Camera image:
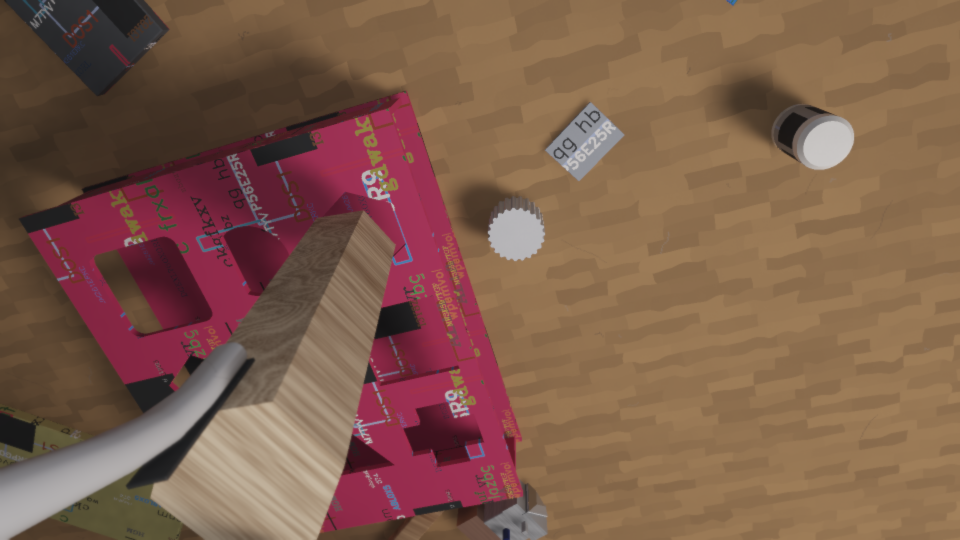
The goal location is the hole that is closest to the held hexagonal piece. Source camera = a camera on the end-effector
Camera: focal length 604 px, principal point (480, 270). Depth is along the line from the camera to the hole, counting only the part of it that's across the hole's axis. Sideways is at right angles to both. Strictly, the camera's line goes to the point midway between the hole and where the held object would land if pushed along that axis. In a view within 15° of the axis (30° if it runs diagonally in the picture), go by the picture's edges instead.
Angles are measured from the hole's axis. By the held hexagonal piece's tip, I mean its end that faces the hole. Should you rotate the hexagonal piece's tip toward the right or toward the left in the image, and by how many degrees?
Toward the right, 2.6°
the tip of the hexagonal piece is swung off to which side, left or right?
left
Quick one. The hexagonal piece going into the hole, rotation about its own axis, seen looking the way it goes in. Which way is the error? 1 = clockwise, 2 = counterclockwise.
2
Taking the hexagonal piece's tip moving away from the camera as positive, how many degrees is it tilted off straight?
7.4°
